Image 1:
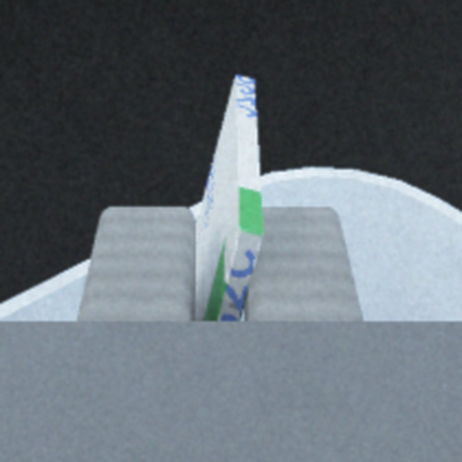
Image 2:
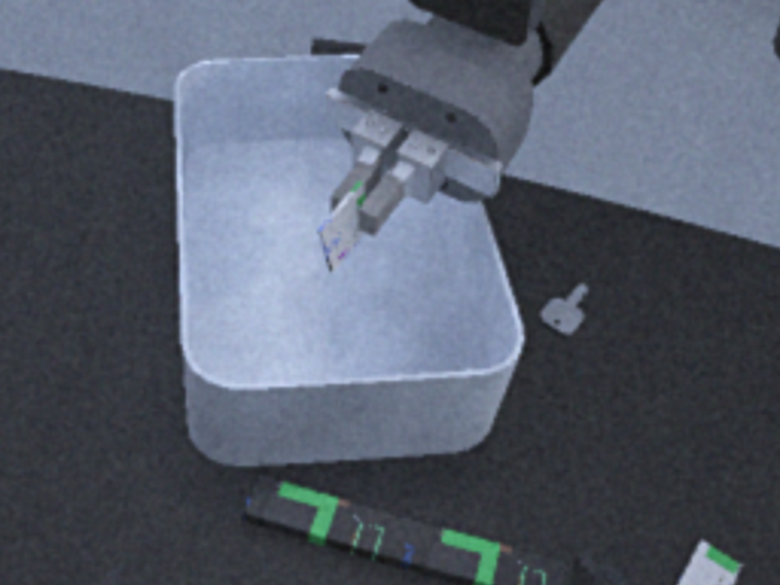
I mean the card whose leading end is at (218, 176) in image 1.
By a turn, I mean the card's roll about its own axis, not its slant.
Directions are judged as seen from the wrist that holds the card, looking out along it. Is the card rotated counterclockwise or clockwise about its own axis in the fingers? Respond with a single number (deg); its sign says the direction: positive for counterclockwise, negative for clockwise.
-14

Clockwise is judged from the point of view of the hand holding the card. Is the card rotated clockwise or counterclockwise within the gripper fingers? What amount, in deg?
clockwise, 14°

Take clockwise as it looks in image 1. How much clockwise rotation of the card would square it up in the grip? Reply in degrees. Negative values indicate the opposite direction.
-14

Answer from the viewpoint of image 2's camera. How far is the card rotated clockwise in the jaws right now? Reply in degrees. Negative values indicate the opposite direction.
-14
